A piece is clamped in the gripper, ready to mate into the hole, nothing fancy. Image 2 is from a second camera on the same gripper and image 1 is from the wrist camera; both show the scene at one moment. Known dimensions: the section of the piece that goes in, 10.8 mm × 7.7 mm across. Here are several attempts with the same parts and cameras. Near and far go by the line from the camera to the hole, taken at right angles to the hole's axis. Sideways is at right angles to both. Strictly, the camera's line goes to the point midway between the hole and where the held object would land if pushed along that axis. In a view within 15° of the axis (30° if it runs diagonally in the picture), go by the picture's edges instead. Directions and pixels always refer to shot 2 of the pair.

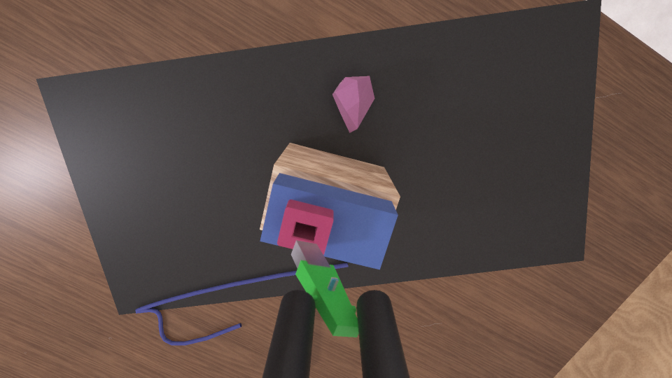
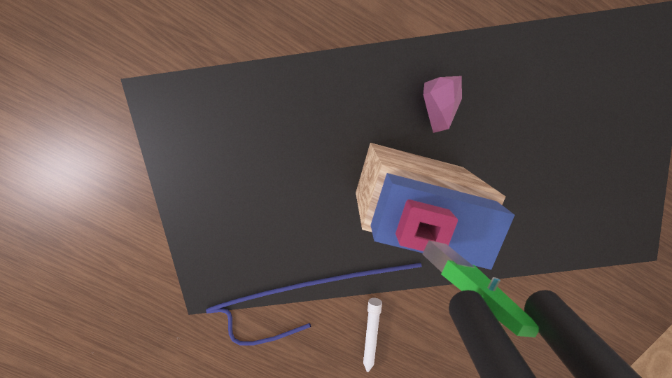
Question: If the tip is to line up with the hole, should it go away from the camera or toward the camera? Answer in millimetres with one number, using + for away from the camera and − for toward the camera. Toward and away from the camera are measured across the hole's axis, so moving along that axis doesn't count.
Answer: -3.3

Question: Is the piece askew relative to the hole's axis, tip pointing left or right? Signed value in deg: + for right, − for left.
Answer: -14
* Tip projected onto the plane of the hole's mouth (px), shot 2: x=428, y=238

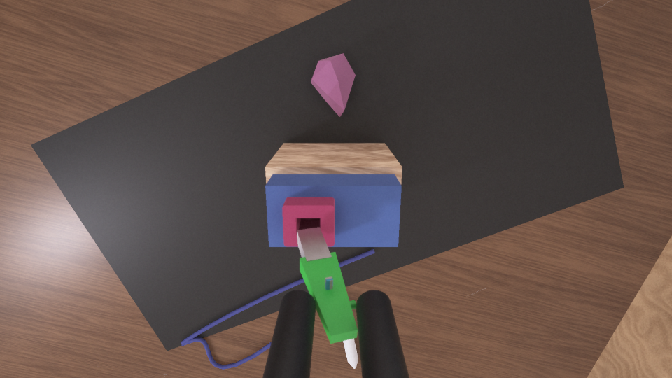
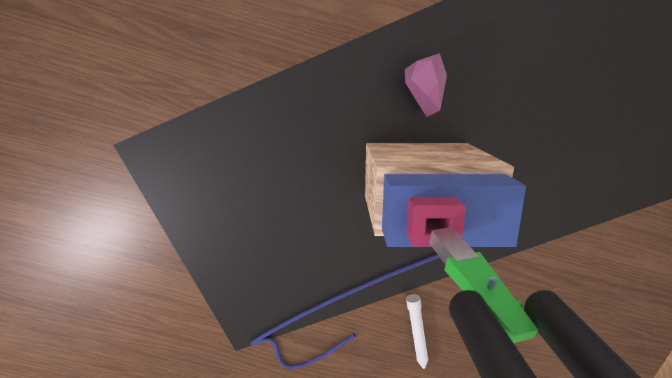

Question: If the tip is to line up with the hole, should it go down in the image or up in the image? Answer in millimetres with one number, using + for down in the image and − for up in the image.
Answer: -2.3

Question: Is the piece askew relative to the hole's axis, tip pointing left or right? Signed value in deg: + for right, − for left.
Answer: -16
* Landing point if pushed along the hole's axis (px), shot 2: x=437, y=230
